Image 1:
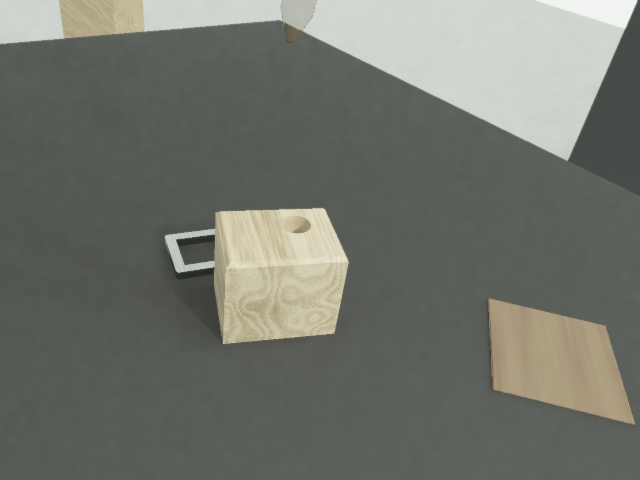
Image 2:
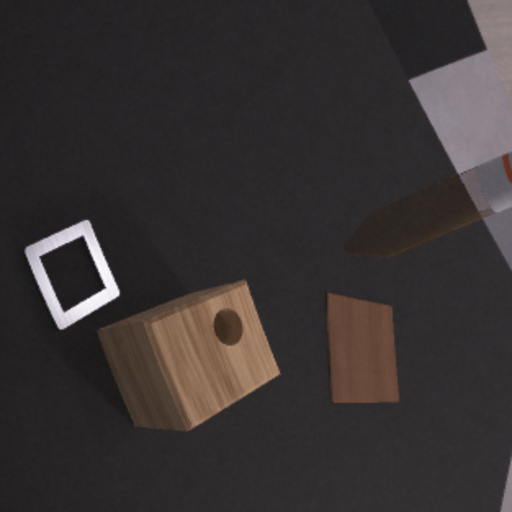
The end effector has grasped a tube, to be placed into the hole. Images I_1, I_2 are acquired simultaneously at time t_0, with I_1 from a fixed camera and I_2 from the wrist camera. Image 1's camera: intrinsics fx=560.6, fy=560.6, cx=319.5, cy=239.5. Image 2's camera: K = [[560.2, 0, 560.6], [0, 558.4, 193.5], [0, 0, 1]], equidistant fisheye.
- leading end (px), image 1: [289, 42]
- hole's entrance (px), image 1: [295, 224]
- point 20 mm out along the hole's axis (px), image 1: [300, 186]
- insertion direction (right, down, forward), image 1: [-0.13, 0.80, 0.58]
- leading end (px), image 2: [347, 249]
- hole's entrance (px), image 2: [228, 326]
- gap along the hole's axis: 76.4 mm
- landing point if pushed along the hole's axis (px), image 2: [200, 287]
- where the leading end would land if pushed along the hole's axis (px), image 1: [274, 203]

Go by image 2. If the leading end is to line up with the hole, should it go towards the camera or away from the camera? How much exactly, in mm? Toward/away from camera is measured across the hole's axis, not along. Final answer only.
away, 9.1 mm

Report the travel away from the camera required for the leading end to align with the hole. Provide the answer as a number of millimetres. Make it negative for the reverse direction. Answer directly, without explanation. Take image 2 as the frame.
9.1

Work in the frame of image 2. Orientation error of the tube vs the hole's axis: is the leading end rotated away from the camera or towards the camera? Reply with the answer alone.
towards

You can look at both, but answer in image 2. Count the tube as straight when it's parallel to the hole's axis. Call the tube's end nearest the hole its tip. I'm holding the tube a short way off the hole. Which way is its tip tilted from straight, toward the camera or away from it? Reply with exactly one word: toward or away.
toward

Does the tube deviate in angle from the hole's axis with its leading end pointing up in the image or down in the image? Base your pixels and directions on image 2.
down

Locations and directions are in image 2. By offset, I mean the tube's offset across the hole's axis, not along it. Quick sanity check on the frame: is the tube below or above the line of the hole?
Above

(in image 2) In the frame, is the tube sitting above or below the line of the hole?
Above

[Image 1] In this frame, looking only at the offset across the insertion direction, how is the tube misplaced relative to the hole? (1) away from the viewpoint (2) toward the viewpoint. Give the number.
1
